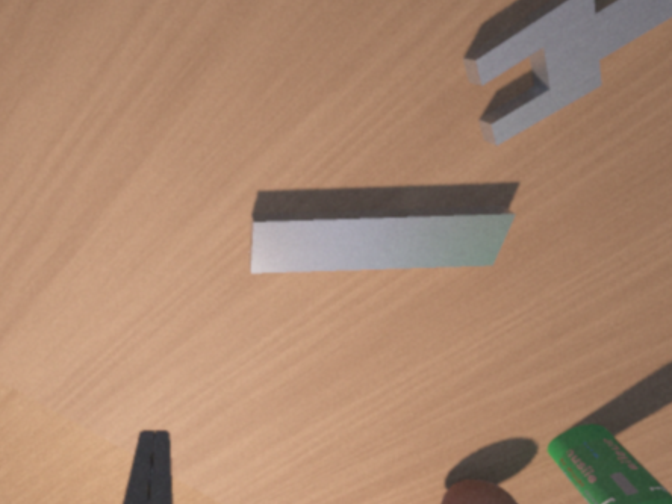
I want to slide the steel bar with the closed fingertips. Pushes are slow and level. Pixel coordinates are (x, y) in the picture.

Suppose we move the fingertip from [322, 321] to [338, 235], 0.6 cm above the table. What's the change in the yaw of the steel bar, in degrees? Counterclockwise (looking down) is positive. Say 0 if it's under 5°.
-19
